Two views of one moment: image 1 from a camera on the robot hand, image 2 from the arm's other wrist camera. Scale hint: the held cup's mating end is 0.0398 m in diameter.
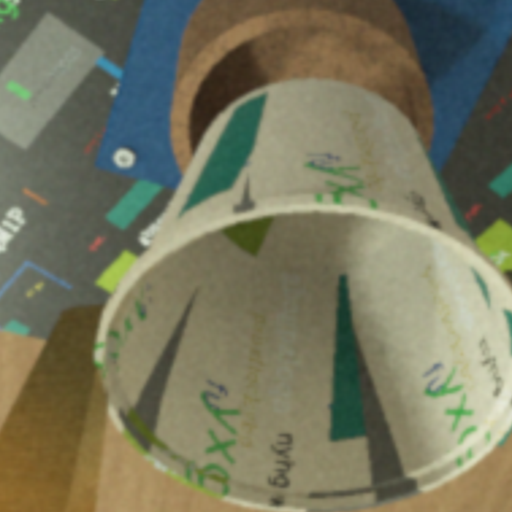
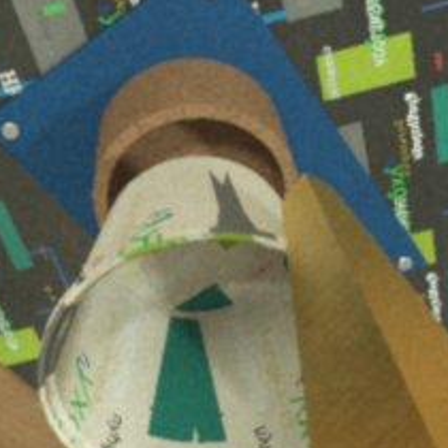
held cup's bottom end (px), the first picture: (311, 180)
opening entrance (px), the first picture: (302, 131)
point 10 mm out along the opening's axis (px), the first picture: (305, 159)
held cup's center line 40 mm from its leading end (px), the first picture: (313, 346)
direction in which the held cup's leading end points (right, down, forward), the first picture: [0.00, -0.58, 0.82]
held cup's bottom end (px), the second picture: (197, 239)
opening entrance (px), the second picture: (196, 199)
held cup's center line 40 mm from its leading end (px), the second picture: (209, 357)
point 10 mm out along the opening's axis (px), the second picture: (199, 222)
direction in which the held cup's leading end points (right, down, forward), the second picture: [-0.06, -0.51, 0.86]
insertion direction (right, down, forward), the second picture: [-0.06, -0.56, 0.82]
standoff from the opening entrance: 16.2 mm
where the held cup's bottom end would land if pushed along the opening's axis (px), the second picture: (193, 200)
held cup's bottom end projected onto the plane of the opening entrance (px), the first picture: (306, 133)
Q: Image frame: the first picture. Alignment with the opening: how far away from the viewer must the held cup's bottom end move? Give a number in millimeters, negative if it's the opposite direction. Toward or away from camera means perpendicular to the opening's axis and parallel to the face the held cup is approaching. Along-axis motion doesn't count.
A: -0.5
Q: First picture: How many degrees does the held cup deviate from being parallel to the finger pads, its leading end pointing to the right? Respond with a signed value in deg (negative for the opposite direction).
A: +3
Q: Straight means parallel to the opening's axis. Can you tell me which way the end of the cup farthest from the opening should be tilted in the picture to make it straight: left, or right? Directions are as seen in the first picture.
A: Right
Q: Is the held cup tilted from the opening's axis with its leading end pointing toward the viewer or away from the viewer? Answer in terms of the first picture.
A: toward
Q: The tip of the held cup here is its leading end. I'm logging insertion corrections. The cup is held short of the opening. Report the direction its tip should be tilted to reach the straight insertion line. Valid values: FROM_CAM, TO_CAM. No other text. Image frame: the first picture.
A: FROM_CAM
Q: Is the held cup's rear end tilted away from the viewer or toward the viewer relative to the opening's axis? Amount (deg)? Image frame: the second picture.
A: toward, 4°
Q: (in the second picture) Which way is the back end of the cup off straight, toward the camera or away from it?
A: Toward the camera, by 4°.
